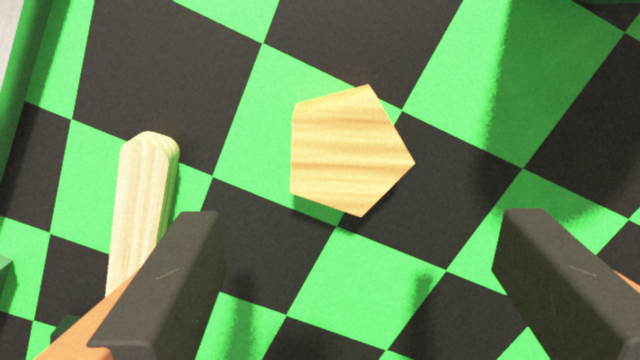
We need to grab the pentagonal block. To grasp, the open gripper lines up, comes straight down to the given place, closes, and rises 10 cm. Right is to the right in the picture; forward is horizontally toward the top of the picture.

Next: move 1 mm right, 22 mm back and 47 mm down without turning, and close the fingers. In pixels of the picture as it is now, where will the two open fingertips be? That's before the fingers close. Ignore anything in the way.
(259, 224) and (437, 223)

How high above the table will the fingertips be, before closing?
12 mm

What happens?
It slips out as the fingers close.
